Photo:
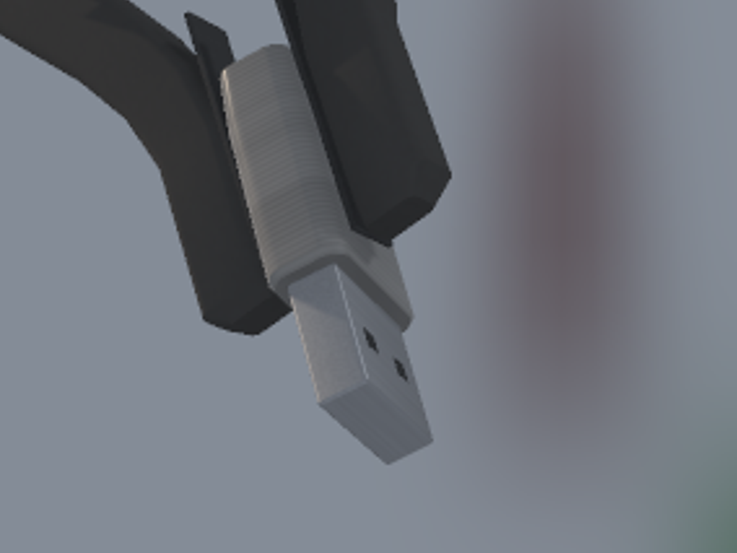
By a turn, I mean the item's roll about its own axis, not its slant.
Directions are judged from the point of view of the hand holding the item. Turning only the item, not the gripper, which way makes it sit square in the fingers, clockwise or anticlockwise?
clockwise
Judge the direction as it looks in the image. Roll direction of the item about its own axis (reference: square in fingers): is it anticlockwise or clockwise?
clockwise
